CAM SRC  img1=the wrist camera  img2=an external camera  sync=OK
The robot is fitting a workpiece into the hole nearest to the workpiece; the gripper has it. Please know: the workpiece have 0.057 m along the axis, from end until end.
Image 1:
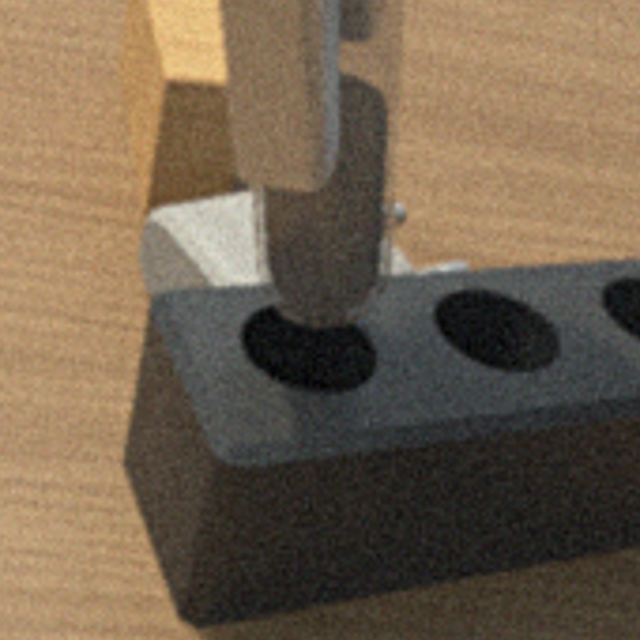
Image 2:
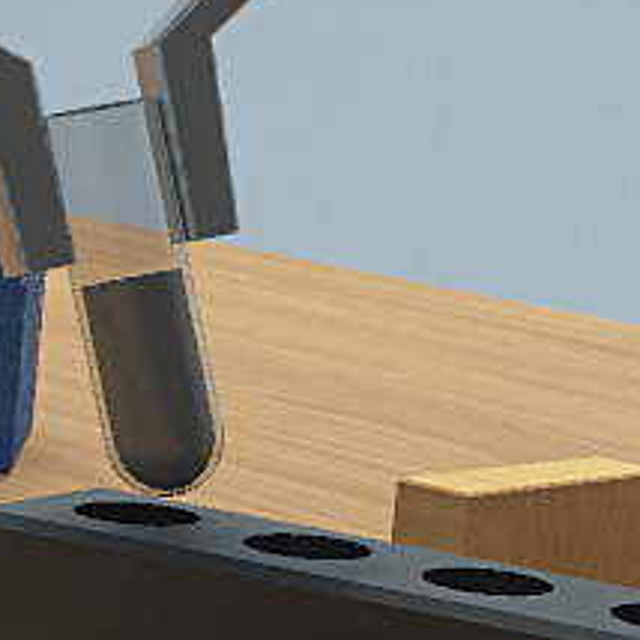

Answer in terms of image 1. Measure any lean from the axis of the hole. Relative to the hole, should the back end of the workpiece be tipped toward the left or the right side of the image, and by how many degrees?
Toward the right side, 11 degrees

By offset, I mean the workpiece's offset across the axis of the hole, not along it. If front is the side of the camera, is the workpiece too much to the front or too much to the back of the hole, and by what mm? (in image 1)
Too much to the back, 5.6 mm.

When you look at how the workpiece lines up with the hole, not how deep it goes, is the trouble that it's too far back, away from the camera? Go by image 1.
Yes

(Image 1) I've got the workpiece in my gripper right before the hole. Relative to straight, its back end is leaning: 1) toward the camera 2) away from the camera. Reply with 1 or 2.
1
